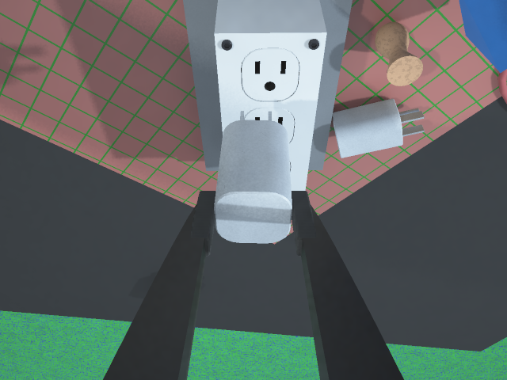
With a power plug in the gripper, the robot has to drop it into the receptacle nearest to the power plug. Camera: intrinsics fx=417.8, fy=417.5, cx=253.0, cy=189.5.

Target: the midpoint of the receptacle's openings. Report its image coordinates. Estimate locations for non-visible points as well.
(270, 76)
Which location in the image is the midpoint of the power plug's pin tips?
(256, 125)
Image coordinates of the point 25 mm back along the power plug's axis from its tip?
(254, 159)
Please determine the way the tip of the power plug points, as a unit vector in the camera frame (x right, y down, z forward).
[0.02, -0.71, 0.70]
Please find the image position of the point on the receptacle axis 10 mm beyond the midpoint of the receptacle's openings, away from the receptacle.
(270, 88)
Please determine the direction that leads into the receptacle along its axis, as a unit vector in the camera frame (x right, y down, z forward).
[0.00, -0.76, 0.65]
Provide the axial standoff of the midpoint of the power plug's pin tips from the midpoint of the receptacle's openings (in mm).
27
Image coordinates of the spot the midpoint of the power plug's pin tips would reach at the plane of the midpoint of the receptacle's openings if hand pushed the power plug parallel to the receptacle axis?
(255, 90)
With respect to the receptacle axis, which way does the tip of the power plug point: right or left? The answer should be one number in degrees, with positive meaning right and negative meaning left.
1
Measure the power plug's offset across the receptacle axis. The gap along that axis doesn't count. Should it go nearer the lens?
Yes
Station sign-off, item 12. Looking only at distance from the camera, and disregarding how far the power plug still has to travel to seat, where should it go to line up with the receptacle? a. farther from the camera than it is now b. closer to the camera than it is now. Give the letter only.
b
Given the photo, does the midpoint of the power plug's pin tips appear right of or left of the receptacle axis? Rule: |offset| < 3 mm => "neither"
left
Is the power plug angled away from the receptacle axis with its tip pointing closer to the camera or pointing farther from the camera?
farther
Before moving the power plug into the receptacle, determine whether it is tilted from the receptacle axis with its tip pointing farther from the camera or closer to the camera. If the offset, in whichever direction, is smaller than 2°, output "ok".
farther
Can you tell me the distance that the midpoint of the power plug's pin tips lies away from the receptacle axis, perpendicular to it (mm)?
11
